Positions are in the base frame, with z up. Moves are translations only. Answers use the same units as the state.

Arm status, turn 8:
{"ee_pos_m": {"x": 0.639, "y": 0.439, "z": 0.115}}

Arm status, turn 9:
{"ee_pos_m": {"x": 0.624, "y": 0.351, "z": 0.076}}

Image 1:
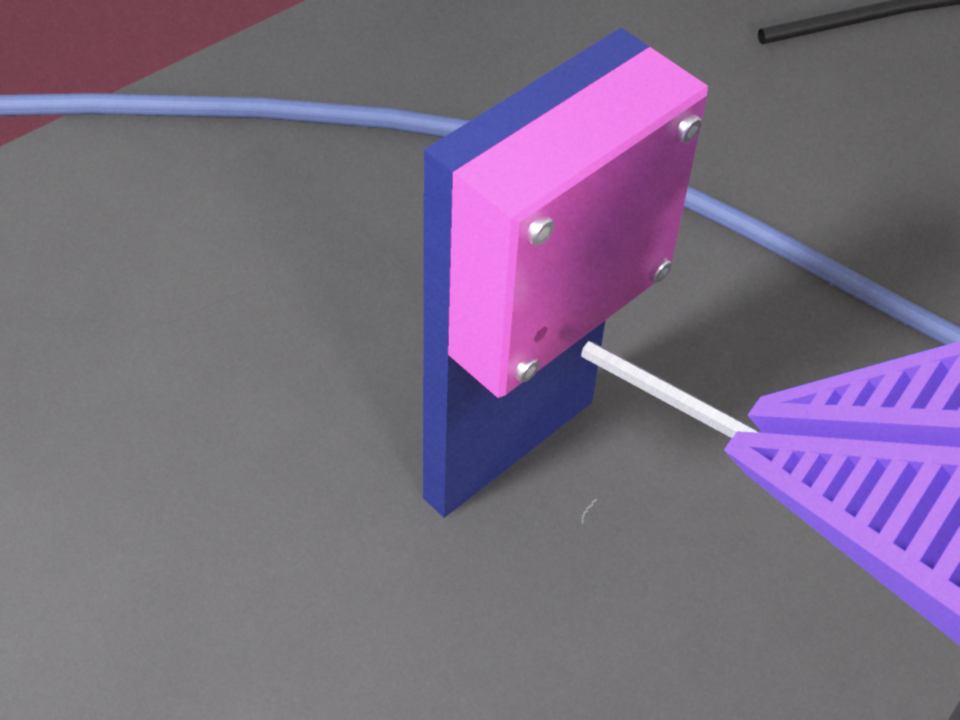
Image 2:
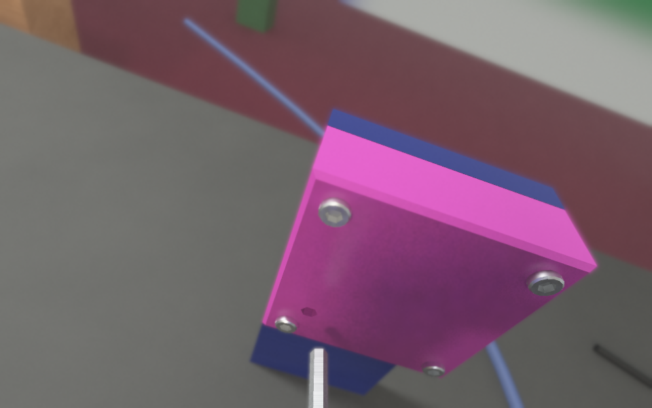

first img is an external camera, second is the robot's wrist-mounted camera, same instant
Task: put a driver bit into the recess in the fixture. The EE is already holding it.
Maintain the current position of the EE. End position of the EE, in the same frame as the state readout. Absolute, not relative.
{"x": 0.624, "y": 0.351, "z": 0.076}
